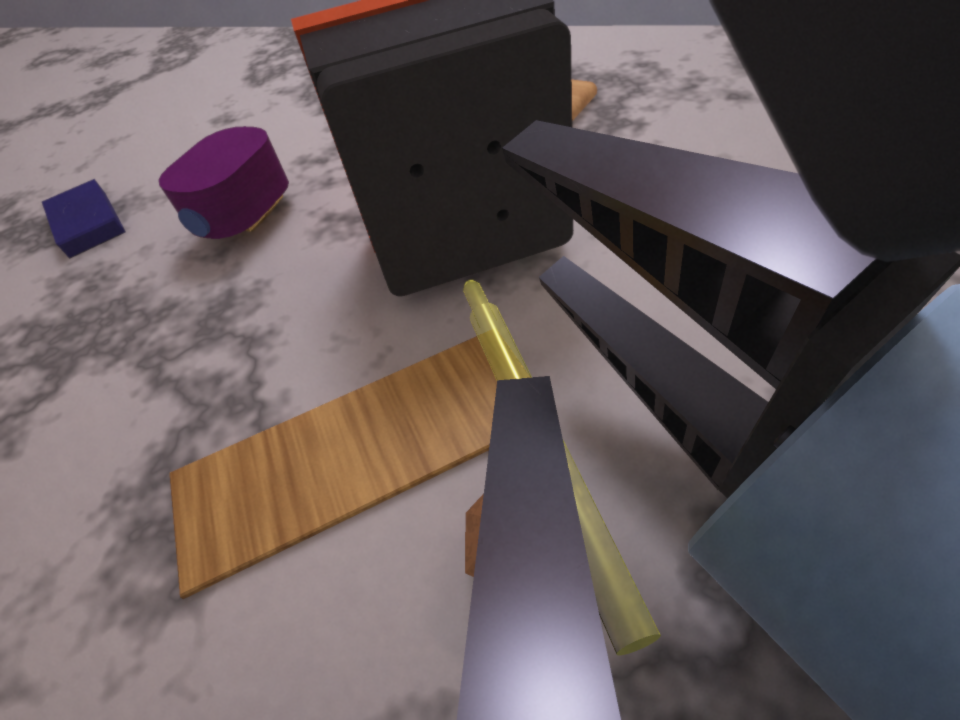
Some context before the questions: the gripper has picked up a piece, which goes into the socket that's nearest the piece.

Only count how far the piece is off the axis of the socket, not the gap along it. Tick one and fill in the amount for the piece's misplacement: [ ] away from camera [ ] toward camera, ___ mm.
Toward camera, 3.6 mm
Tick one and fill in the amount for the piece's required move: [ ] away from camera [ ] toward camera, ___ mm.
Away from camera, 3.6 mm
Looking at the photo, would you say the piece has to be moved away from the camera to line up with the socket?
Yes
